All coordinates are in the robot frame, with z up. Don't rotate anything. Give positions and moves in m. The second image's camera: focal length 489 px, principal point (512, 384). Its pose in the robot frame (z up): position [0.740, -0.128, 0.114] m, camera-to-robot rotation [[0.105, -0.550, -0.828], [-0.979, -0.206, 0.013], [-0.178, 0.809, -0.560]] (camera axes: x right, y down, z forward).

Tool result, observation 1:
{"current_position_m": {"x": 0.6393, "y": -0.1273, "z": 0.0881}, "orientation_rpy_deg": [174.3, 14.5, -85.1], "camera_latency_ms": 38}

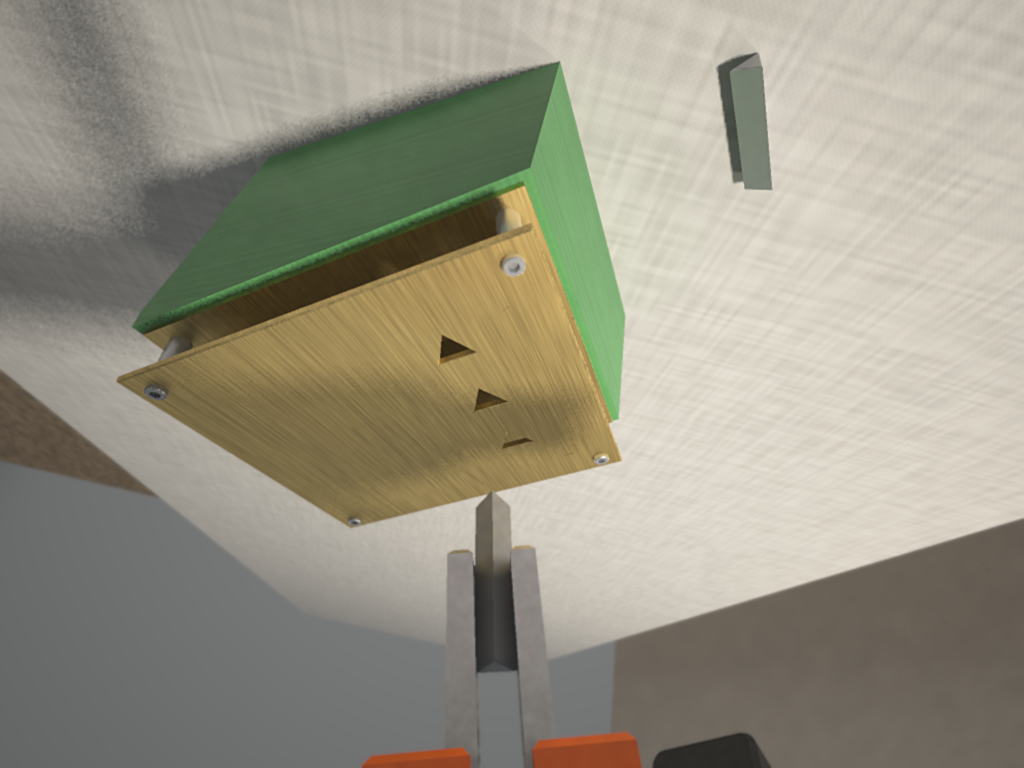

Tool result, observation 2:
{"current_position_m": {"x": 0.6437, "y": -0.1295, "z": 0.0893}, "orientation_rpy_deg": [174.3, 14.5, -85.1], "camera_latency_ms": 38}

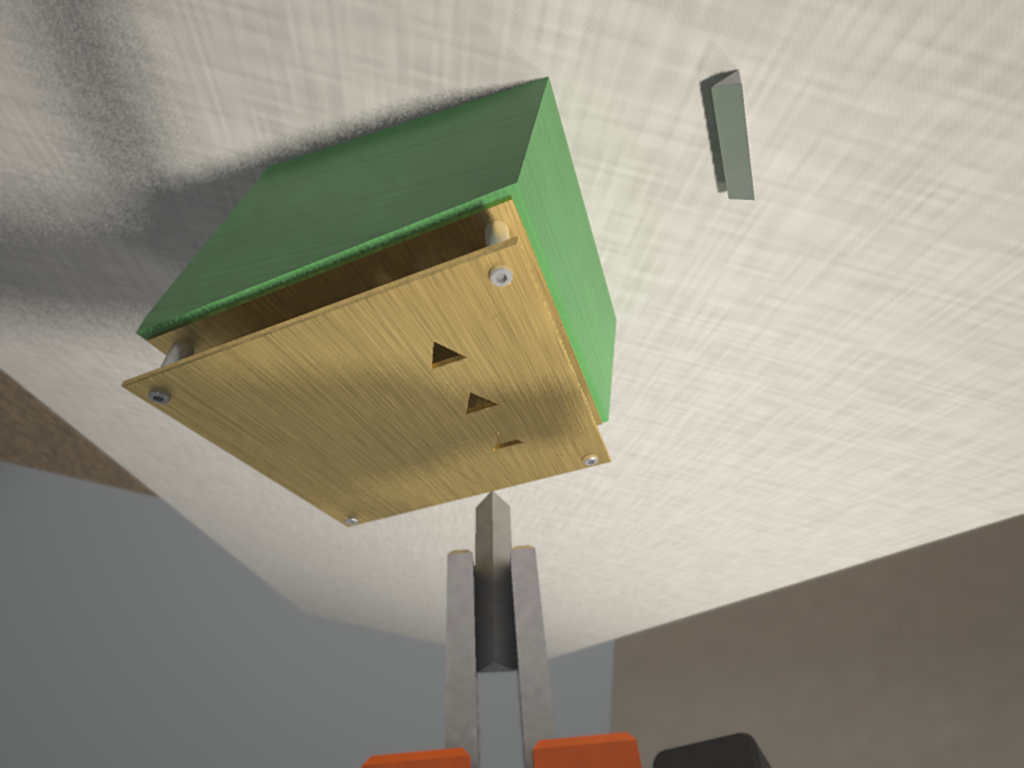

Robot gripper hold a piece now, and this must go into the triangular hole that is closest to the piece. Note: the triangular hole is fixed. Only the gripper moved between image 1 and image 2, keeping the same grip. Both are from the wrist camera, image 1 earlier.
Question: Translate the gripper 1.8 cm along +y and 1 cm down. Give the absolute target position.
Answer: {"x": 0.6437, "y": -0.1115, "z": 0.0793}
